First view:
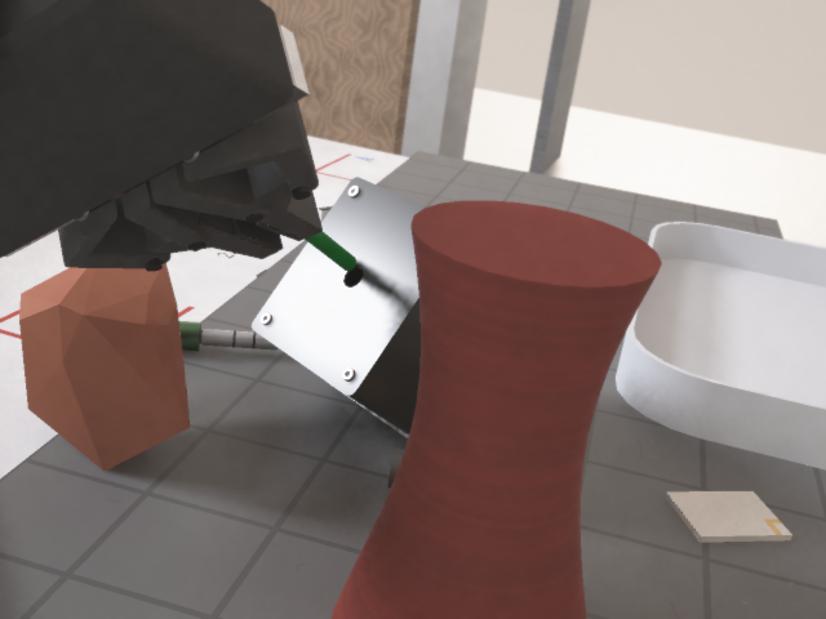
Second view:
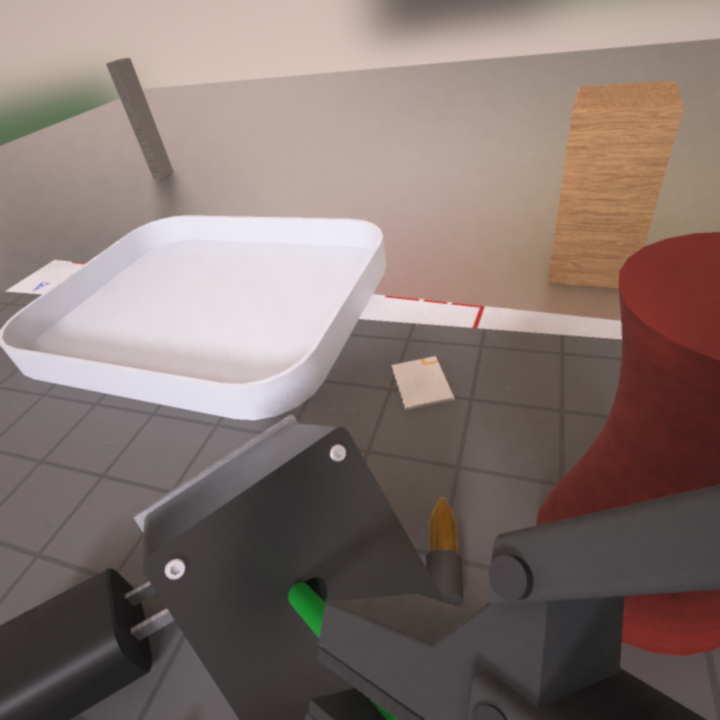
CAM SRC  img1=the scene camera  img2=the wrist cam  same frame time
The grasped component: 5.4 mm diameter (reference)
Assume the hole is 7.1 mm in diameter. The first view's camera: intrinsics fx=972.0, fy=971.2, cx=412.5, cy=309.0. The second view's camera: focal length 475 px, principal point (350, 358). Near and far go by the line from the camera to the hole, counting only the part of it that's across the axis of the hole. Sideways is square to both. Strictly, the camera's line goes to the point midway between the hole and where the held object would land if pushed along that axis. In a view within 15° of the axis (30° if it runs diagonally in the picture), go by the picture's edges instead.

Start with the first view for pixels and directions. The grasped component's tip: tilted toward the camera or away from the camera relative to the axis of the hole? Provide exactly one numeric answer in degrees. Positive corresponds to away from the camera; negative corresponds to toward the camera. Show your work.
If it were straight, the grasped component would be seen about 46° from end-on
It's seen about 45° from end-on
Its tail end leans 46 - 45 = 1° toward the camera, so its tip points away from the camera
Final answer: 1

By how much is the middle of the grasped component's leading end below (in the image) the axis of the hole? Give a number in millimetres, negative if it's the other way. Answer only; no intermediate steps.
-2.6

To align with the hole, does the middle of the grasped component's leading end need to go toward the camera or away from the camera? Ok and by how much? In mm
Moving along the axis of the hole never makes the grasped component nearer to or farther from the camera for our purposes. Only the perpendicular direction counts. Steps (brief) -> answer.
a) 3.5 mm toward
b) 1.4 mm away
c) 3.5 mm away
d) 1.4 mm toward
The first view: tip at (350, 264), hole at (353, 277)
The second view: tip at (299, 594), hole at (314, 593)
Let g be the gap along the axis, d the offset away from the first view's camera, and s the offset downward in the first view
s ≈ -2.6 mm
In the first view it looks 3.4 mm out along the axis: 0.71 g + 0.7 d = 3.4
In the second view it looks -2.5 mm across the axis (right is positive): -0.95 d - 0.3 s = -2.5
Solving: g = 1.4 mm, d = 3.5 mm
Final answer: a
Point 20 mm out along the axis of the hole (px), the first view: (316, 247)
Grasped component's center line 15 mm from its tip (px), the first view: (323, 242)
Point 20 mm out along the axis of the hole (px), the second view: (345, 627)
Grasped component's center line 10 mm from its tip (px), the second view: (313, 610)
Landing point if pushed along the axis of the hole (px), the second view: (297, 592)
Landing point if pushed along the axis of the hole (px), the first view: (352, 266)

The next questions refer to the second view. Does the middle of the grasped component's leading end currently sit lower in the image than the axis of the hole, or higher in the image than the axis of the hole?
Higher

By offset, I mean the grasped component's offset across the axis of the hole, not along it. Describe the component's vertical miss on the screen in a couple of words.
Too far up

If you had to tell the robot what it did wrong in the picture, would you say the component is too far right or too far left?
I'd say it's too far left.

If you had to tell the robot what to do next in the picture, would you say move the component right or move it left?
I'd say move it right.
